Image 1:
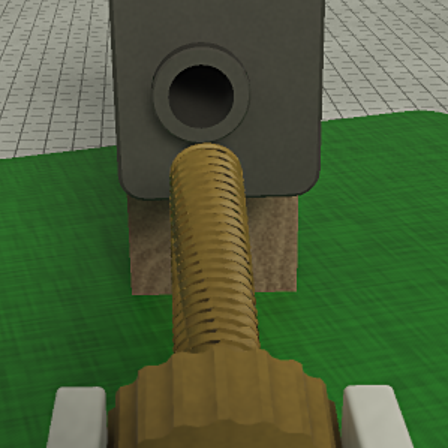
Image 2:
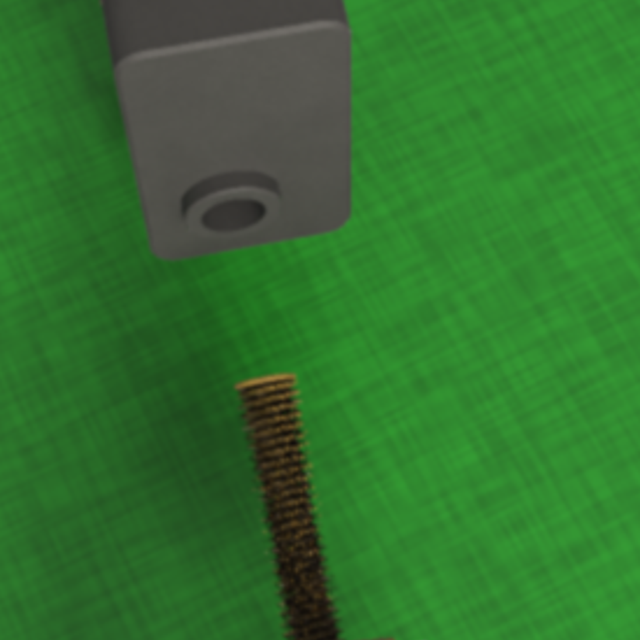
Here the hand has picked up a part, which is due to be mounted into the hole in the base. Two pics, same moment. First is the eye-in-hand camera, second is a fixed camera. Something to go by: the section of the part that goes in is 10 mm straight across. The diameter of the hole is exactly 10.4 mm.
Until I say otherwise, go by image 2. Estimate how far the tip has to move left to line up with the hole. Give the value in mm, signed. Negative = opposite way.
0
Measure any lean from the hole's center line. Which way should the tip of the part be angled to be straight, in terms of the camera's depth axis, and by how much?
Away from the camera, 18°
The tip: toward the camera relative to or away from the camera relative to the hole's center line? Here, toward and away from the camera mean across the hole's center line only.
away
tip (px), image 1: x=205, y=170
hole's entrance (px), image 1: x=201, y=97
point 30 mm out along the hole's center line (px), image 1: x=207, y=161
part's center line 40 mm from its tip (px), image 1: x=220, y=404
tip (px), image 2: x=264, y=379
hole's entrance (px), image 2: x=233, y=215
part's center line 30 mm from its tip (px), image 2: x=301, y=572
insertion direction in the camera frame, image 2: [-0.19, -0.90, 0.39]
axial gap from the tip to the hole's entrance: 28 mm
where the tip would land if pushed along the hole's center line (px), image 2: x=233, y=222
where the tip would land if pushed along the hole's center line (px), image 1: x=200, y=110
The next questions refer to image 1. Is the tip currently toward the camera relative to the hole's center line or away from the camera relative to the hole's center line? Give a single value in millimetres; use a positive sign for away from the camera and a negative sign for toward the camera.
2
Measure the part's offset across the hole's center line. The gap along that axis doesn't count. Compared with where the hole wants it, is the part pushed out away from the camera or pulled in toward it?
Pushed out
